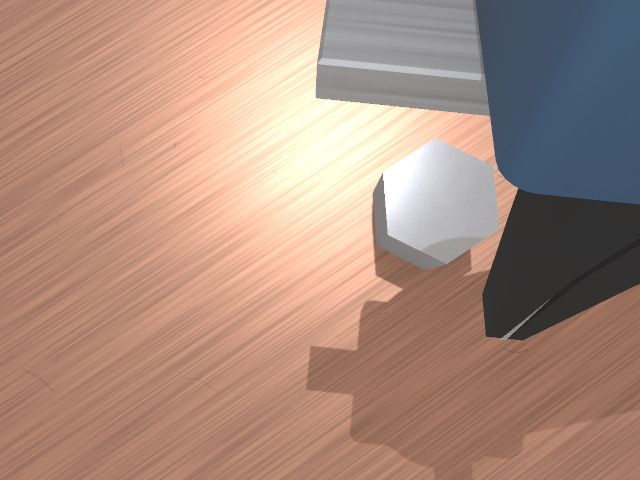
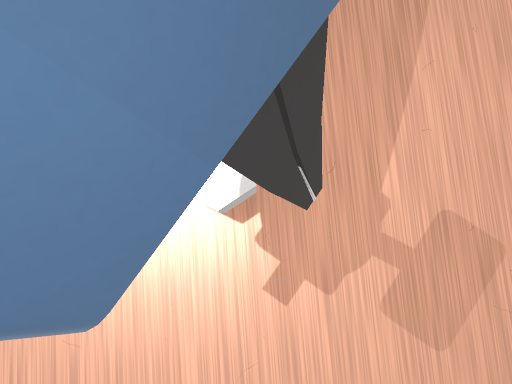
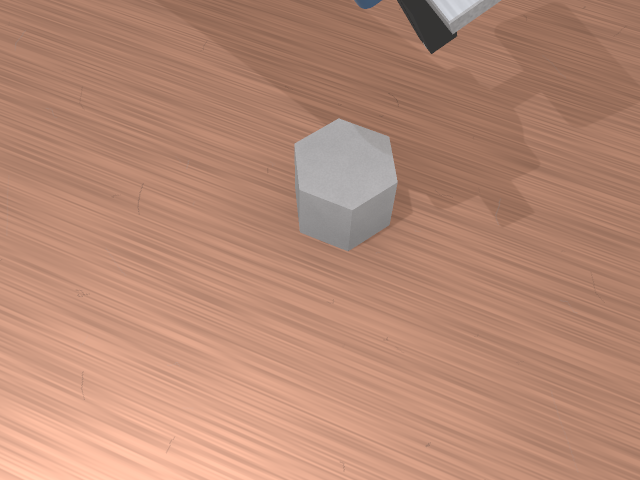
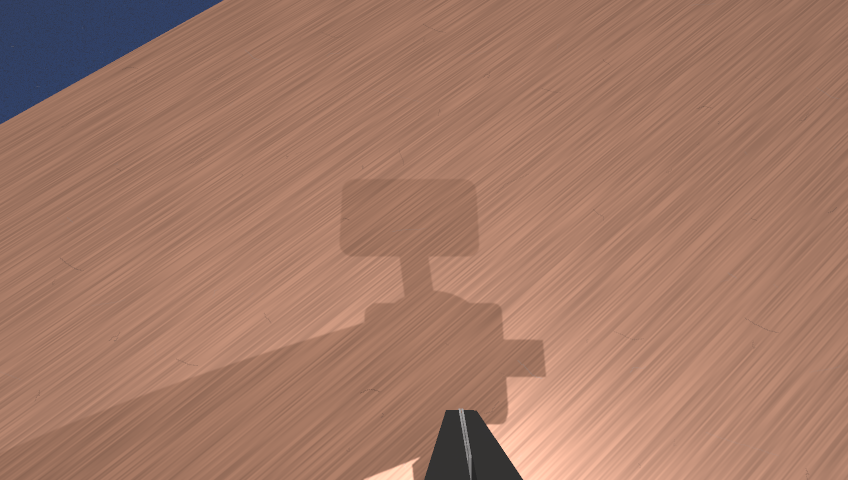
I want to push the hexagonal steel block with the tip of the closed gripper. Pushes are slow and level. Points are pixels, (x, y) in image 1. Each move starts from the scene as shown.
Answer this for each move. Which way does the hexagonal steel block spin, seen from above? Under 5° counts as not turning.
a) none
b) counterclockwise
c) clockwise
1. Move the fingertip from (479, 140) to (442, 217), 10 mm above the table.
c
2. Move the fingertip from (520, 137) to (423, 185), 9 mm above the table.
b
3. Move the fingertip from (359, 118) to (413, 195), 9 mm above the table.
a
